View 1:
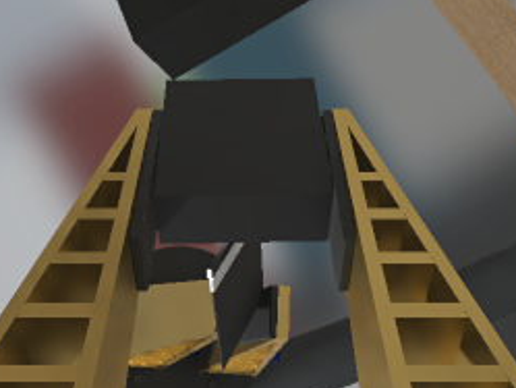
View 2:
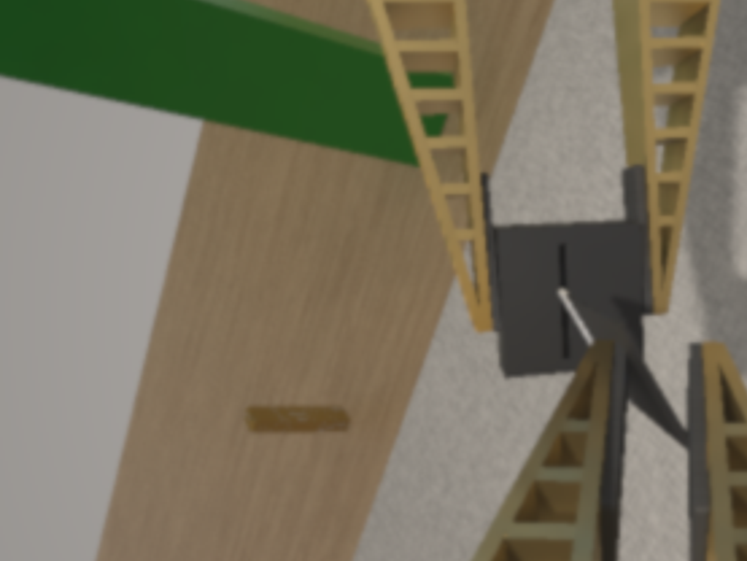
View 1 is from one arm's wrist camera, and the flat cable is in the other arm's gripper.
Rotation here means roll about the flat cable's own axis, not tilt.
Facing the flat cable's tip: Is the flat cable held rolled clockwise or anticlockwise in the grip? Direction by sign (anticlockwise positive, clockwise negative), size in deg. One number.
-31

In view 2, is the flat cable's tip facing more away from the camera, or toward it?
Away

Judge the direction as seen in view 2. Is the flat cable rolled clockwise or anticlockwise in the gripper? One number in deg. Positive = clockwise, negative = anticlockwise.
-31

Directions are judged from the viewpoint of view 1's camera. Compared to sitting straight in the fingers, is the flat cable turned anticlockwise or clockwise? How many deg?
31° clockwise
